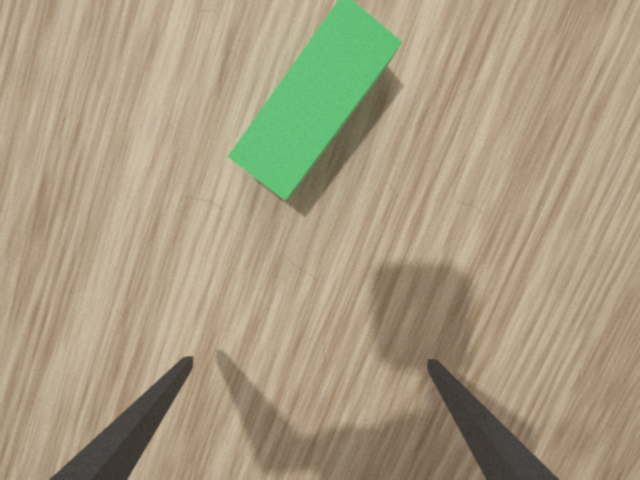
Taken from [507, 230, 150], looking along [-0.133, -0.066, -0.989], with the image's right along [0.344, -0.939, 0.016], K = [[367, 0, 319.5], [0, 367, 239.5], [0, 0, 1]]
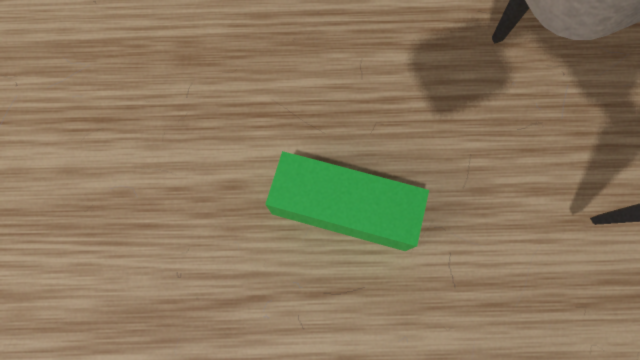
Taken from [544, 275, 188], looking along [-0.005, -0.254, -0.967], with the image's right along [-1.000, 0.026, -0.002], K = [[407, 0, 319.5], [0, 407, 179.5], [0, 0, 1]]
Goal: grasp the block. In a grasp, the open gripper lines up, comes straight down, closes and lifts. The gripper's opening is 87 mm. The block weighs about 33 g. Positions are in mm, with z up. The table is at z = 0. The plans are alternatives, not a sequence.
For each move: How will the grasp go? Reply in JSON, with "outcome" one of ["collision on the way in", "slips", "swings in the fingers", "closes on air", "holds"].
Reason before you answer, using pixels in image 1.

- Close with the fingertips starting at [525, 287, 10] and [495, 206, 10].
Open fingertips: [181, 82] and [363, 236]
Their height above the table: 10 mm
Way in: clear.
The fingers overlap it by 14 mm from their tips.
Width at the pads: 23 mm
Once gripped, the pads press on it head-on.
Weight: about 33 g
Center of mass: [313, 108], 24 mm horizontally from the middle of where it's gripped
The pads can hold that.
Answer: {"outcome": "holds"}

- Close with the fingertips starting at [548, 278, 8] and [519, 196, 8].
Open fingertips: [227, 28] and [407, 186]
Their height above the table: 8 mm
Way in: clear.
The fingers overlap it by 16 mm from their tips.
Width at the pads: 23 mm
Once gripped, the pads press on it head-on.
Weight: about 33 g
Center of mass: [313, 108], 2 mm horizontally from the middle of where it's gripped
The pads can hold that.
Answer: {"outcome": "holds"}

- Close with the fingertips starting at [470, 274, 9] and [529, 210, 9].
Open fingertips: [175, 237] and [385, 148]
Their height above the table: 9 mm
Way in: clear.
The fingers overlap it by 15 mm from their tips.
They meet a corner or a slope.
That's too steep for friction to hold.
Answer: {"outcome": "slips"}

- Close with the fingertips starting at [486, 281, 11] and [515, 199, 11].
Open fingertips: [166, 189] and [398, 194]
Their height above the table: 11 mm
Way in: clear.
The fingers overlap it by 13 mm from their tips.
They meet a corner or a slope.
That's too steep for friction to hold.
Answer: {"outcome": "slips"}
